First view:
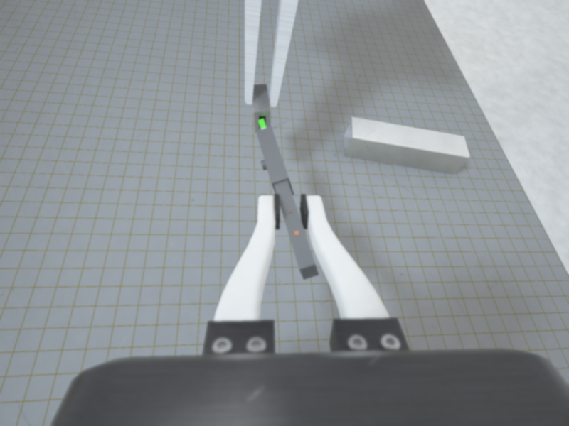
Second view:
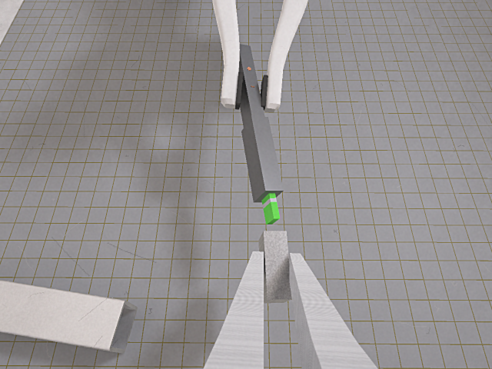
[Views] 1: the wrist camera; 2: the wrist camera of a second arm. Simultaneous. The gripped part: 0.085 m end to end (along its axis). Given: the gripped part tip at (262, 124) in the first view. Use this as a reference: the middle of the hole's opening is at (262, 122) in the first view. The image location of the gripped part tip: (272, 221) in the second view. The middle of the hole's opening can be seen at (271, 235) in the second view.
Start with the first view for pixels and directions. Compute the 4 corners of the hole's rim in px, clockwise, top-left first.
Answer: (258, 116), (265, 115), (266, 128), (259, 129)
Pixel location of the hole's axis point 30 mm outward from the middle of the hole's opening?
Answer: (267, 163)
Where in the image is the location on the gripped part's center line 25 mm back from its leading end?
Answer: (273, 158)
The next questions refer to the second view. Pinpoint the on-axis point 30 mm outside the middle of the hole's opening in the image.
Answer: (267, 166)
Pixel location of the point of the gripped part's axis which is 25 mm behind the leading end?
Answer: (261, 164)
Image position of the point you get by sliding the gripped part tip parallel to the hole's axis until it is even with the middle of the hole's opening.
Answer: (273, 233)
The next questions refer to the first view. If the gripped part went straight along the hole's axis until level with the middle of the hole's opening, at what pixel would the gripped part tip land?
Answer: (261, 118)
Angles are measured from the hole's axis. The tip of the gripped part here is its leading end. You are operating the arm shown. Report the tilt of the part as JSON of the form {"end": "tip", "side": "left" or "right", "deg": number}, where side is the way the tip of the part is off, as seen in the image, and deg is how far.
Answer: {"end": "tip", "side": "left", "deg": 7}
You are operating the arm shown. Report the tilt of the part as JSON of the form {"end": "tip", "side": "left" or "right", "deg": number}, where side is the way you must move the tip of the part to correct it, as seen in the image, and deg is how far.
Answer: {"end": "tip", "side": "right", "deg": 7}
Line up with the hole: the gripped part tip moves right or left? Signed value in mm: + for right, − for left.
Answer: 0
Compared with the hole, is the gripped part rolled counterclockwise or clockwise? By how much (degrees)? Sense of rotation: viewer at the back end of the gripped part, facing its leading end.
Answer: 15° counterclockwise
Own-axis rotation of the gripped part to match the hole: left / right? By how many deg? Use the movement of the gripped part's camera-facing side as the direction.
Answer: 15° right
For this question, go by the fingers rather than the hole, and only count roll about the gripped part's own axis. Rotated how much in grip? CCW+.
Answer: +15°
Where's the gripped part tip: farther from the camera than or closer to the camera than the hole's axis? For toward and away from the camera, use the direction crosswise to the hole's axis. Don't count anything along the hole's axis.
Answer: Closer
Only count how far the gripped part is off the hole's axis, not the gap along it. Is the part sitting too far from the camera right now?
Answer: No
